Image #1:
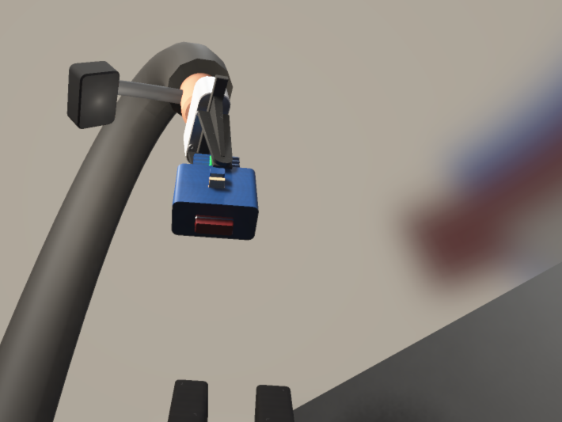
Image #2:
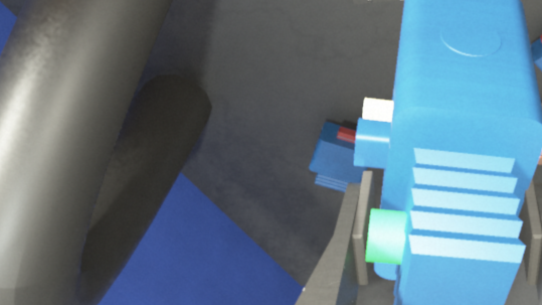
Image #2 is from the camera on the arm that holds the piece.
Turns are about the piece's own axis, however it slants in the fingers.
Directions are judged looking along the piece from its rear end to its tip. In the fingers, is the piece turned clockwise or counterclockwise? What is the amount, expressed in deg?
9° clockwise

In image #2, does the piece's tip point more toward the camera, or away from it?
away
